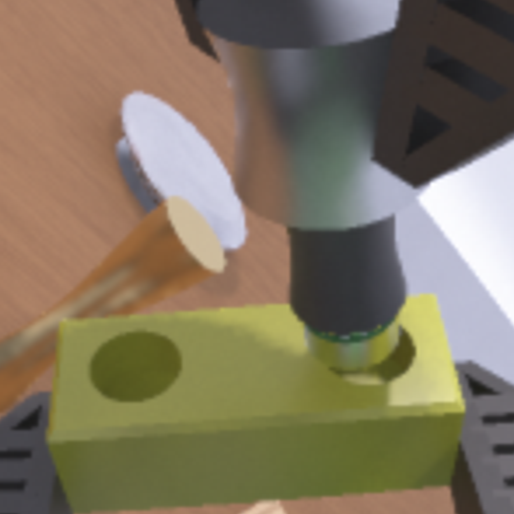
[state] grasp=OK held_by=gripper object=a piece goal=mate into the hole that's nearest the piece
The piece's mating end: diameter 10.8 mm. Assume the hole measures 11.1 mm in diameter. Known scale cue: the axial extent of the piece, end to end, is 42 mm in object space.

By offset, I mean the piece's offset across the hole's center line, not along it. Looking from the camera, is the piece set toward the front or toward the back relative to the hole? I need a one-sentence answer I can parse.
It is set toward the front.

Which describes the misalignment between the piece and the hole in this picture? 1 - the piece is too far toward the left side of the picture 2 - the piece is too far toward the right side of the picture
1

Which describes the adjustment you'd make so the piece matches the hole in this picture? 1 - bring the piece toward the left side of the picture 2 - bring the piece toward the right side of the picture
2

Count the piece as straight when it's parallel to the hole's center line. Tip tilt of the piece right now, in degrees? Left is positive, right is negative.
-6°

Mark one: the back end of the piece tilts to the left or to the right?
left

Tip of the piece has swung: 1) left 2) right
2
